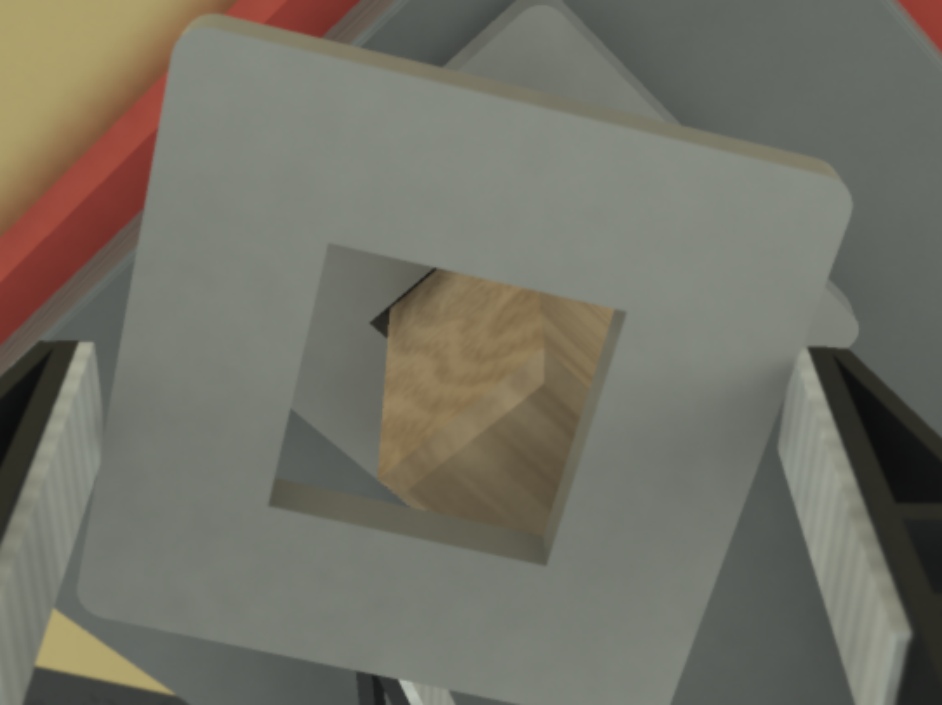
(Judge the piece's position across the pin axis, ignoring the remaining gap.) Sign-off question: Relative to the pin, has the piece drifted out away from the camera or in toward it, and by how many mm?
In toward the camera, 17.5 mm
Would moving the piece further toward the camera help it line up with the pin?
No
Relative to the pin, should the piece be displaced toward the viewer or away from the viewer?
Away from the viewer
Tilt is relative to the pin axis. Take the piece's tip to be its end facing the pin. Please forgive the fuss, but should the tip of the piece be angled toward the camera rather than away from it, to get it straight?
Yes
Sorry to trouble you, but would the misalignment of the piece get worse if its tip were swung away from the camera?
Yes
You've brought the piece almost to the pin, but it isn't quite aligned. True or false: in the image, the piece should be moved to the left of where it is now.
False
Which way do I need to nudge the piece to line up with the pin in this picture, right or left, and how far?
Right, 8.6 mm
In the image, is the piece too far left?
Yes
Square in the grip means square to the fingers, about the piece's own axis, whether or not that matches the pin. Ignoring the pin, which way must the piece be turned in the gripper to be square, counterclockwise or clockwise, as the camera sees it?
It must be turned counterclockwise in the gripper.
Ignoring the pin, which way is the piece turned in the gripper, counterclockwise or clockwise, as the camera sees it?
It's turned clockwise in the gripper.
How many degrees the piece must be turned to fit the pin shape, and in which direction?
32° clockwise
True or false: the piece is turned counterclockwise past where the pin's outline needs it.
True
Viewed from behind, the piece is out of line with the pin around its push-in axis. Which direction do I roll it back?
Clockwise
